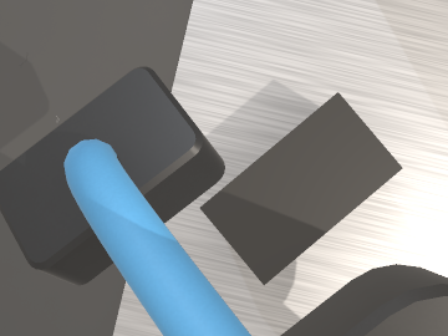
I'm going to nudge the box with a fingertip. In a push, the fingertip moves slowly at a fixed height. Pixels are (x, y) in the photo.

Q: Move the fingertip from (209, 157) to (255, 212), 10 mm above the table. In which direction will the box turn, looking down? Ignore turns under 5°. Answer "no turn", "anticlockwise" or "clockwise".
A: anticlockwise
